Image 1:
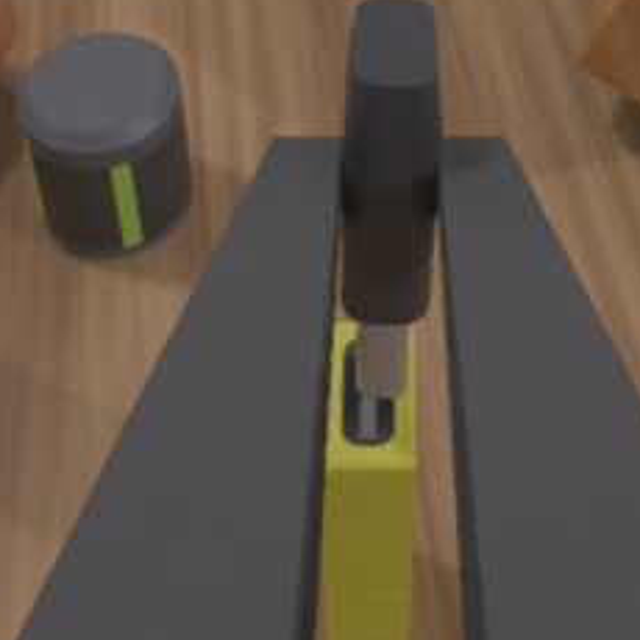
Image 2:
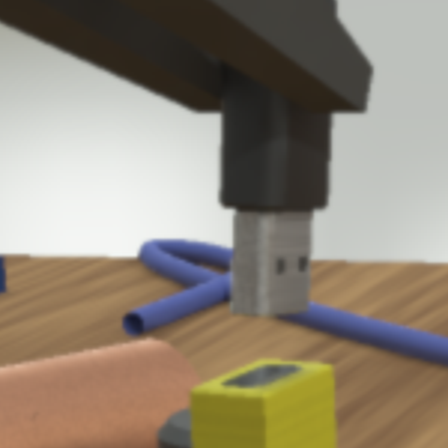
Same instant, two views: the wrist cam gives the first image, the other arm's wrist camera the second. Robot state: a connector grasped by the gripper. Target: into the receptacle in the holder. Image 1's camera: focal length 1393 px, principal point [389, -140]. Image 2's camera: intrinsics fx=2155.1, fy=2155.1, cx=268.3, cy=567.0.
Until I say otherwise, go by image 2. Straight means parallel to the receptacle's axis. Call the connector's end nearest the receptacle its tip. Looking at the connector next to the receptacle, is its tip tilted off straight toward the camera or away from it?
Its tip is tilted off toward the camera.

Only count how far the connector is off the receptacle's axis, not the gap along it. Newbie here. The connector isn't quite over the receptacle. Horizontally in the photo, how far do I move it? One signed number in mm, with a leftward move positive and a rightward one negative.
+1.2 mm

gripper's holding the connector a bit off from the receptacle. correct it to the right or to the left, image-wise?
to the left

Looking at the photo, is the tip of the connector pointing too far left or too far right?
It's pointing too far left.

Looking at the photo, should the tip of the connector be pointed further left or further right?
It should be pointed further right.
